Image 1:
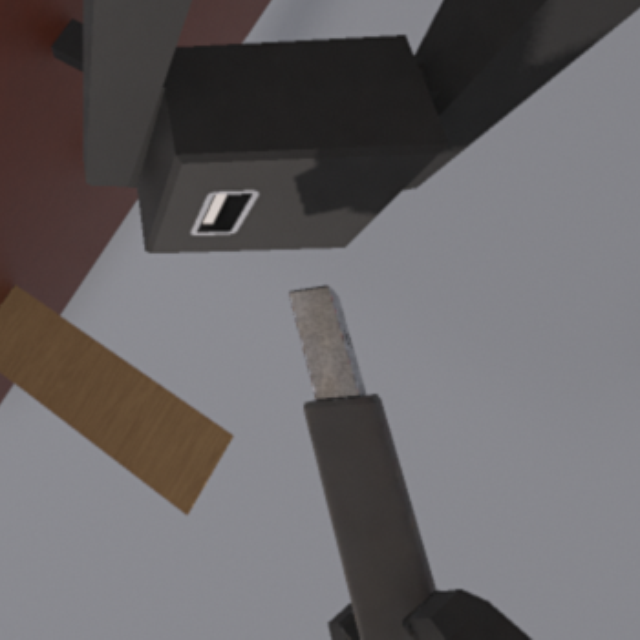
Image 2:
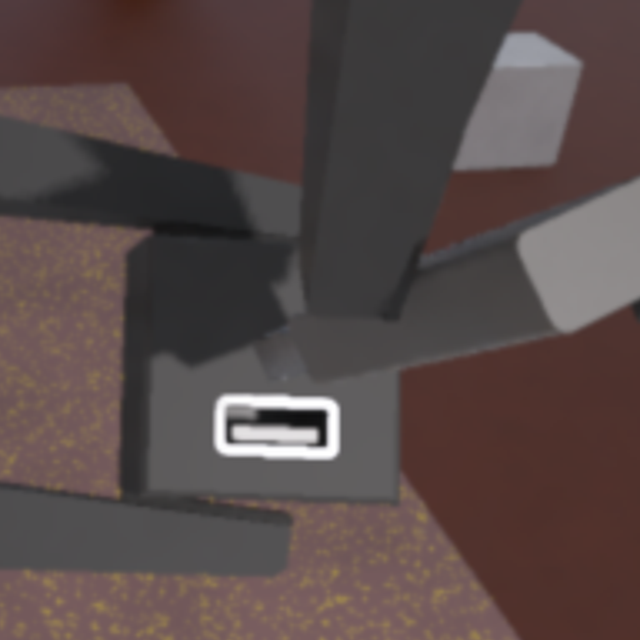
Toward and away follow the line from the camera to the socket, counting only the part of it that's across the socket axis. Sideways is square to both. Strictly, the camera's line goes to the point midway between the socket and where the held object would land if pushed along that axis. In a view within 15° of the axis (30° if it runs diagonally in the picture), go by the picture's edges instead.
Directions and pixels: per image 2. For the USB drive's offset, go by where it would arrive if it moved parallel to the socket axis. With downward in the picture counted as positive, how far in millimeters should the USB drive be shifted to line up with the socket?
+8.9 mm
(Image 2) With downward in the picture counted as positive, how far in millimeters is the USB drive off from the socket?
-8.9 mm
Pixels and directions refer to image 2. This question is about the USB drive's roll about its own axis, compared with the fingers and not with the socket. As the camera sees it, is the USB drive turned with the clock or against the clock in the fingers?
against
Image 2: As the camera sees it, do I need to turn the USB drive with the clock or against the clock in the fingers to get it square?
with
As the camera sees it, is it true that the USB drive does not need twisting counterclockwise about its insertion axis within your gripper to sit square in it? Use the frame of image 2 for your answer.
Yes
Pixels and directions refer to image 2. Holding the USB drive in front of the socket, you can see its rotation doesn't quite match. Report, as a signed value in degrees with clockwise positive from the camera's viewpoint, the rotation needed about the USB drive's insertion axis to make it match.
+26 degrees
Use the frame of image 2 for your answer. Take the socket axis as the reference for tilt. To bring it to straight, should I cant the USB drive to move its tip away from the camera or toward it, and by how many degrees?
Tip away from the camera, 9°
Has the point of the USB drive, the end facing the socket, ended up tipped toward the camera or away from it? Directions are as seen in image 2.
Toward the camera
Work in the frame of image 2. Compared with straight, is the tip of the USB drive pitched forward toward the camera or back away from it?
The tip is pitched forward toward the camera.
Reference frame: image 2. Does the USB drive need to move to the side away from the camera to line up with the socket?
No
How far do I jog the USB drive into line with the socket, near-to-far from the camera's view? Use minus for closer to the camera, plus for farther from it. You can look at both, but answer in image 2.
-1.1 mm
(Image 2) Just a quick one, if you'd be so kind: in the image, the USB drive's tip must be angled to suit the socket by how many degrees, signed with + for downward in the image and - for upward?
-3°
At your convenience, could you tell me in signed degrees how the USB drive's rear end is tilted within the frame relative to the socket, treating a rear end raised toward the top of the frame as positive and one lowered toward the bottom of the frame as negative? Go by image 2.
+3°
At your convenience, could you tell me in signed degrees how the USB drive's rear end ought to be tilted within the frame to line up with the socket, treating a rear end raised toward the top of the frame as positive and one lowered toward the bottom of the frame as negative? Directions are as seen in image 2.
-3°
